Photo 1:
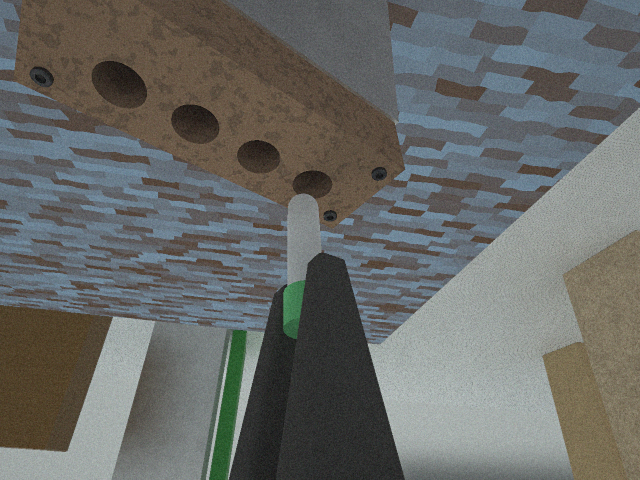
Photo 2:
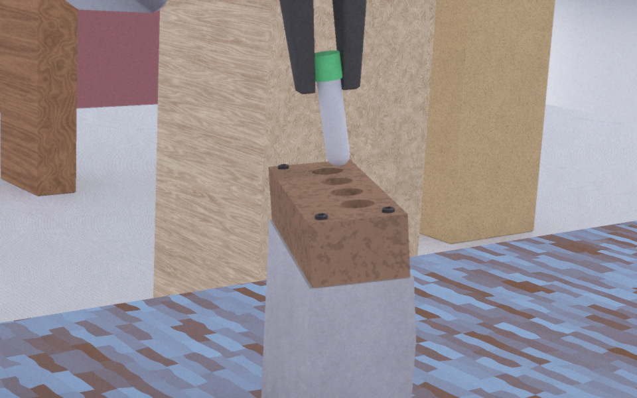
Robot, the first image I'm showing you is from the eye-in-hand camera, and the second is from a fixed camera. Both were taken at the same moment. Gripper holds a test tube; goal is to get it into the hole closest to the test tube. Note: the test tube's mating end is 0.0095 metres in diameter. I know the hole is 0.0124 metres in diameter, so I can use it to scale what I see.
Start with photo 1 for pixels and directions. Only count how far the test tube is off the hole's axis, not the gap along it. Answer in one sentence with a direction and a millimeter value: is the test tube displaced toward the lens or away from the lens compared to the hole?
It is displaced 4.1 mm away from the lens.
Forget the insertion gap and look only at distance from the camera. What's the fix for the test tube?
Move it toward the camera.
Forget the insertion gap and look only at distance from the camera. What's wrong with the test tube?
Too far from the camera.
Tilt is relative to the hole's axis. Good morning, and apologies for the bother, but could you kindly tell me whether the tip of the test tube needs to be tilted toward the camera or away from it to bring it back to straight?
Toward
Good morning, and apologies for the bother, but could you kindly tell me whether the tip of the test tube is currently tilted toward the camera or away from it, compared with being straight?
Away
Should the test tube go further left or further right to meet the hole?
right
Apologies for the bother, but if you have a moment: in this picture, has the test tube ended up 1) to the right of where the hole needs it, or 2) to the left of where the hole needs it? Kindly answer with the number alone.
2
